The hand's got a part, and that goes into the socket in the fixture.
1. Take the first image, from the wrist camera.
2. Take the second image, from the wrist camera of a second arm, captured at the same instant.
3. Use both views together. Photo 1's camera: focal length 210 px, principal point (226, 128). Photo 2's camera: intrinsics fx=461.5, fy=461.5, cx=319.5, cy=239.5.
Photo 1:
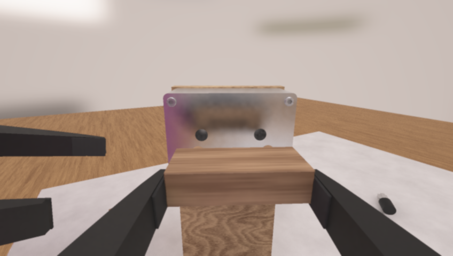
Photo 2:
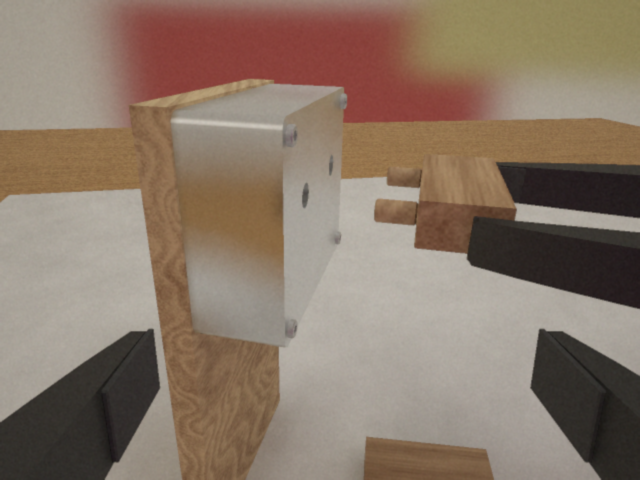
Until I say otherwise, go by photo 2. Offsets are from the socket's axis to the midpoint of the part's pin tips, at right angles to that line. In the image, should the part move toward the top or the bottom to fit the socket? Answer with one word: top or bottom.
top

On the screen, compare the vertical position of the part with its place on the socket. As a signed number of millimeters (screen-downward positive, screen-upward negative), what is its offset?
+2.5 mm

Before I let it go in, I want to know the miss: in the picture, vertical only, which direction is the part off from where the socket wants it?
Down
